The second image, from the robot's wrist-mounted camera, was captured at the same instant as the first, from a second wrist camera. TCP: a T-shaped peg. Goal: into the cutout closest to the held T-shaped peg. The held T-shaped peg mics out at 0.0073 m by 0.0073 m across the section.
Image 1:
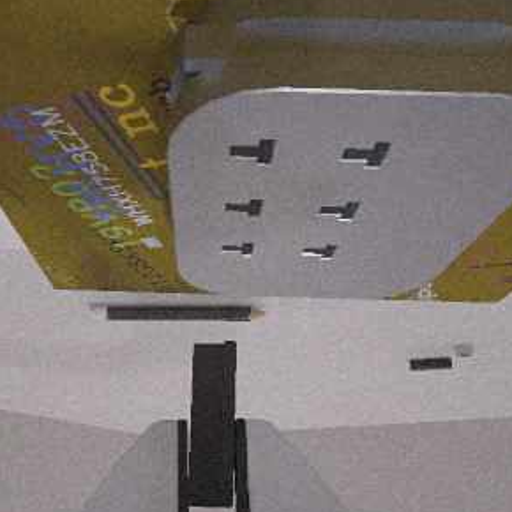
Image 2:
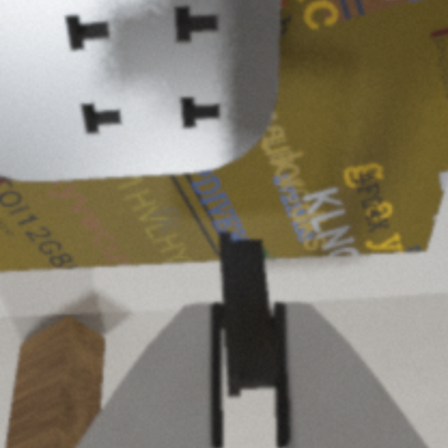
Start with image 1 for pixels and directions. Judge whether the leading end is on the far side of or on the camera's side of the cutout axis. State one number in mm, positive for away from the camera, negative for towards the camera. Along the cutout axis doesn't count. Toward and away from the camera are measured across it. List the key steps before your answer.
Image 1: leading end at (214, 345), cutout at (251, 152)
Image 2: leading end at (240, 244), cutout at (200, 112)
Let g be the gap along the axis, d the offset away from image 1's camera, and s the offset to the right in image 1
s ≈ -5.9 mm
In image 1 it looks 31.0 mm out along the axis: 0.83 g + 0.55 d + 0.02 s = 31.0
In image 2 it looks 22.3 mm out along the axis: 0.58 g - 0.82 d + 0.05 s = 22.3
Solving: g = 38.0 mm, d = -0.7 mm
=> -0.7
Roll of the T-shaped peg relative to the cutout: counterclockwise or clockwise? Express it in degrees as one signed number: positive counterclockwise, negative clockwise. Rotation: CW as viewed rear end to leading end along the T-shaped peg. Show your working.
Across its leading end, its midline runs from (195, 344) to (233, 345)
Matched to the cutout, that would run from (195, 344) to (233, 345)
So it's rolled about 0°
=> 0
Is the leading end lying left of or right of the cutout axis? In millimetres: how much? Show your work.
Leading end at (214, 345), cutout at (251, 152)
Gap along the axis ≈ 37.8 mm
Pushed straight in, it lands at (220, 149)
Its miss has a component of 31.7 px left
Scale that way ≈ 5.36 px/mm
Offset = 31.7 / 5.36 = 5.9 mm
=> 5.9 mm left
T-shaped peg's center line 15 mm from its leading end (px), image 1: (211, 431)
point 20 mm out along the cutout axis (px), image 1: (250, 252)
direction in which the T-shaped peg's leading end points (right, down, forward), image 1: [0.03, -0.98, 0.20]
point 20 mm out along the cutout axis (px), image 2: (202, 173)
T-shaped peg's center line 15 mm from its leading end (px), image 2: (246, 315)
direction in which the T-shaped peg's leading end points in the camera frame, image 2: [-0.05, -0.75, 0.65]
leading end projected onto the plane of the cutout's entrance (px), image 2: (229, 113)
